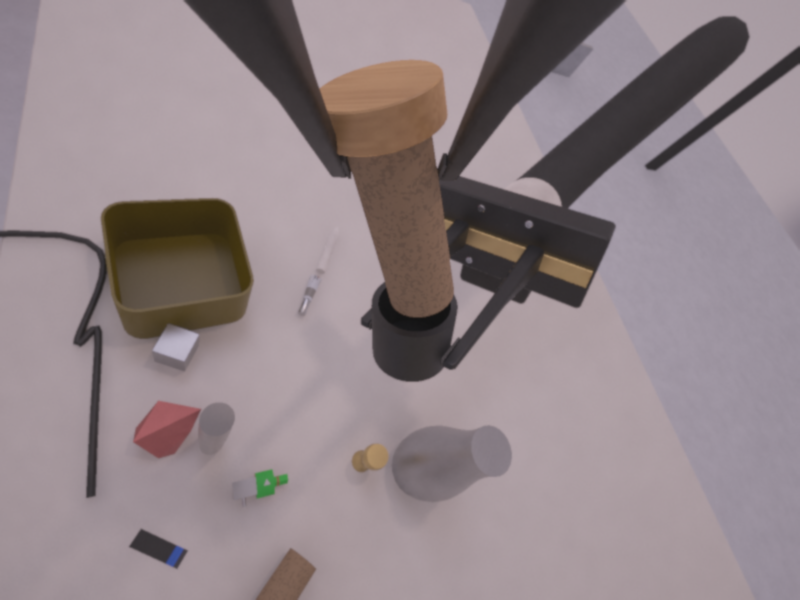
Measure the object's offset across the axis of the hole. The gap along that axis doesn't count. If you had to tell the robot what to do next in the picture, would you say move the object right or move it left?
I'd say move it left.

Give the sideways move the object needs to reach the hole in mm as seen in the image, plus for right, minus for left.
-2.7 mm

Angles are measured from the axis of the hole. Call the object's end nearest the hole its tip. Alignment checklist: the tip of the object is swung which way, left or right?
right

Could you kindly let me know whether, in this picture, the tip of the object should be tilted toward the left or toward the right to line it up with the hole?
The tip should be tilted toward the left.

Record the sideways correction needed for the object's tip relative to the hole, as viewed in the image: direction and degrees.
Left, 13°
